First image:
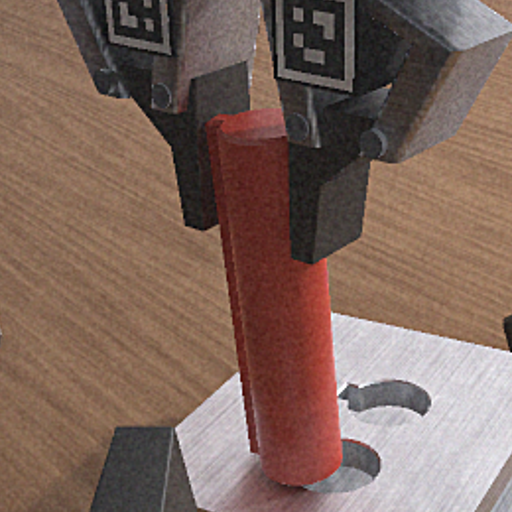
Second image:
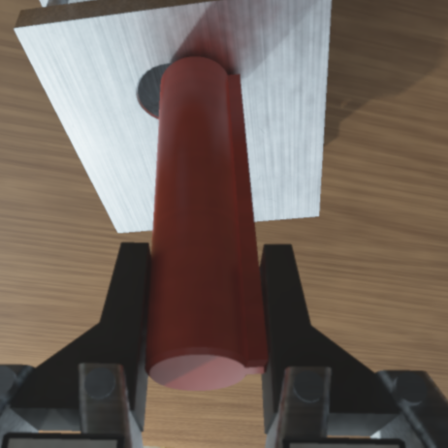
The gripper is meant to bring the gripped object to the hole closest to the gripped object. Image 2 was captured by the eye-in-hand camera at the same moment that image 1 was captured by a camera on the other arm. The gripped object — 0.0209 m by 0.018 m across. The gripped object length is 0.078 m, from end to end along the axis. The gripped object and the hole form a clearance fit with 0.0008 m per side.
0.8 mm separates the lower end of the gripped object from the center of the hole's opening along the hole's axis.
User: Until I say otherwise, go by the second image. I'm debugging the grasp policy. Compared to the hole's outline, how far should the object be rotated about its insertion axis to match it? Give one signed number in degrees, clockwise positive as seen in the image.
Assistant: -2°
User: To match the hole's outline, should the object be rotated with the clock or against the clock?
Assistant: against
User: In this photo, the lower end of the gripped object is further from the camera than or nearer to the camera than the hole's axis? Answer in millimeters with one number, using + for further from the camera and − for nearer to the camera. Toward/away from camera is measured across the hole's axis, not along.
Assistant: -4.6
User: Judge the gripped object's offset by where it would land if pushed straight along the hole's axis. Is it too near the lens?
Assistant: Yes
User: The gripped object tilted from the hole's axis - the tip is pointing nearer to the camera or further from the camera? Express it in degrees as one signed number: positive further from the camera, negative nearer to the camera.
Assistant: 2
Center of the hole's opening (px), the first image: (334, 464)
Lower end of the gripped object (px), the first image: (301, 462)
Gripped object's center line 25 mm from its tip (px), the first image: (291, 366)
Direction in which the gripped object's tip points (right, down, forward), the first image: [0.06, 0.84, 0.54]
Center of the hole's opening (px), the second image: (174, 94)
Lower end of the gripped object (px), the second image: (195, 84)
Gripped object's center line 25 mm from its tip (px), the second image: (195, 151)
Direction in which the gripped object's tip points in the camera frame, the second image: [-0.02, -0.79, 0.62]
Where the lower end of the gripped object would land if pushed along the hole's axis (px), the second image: (195, 82)
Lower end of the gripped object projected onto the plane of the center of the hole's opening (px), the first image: (302, 465)
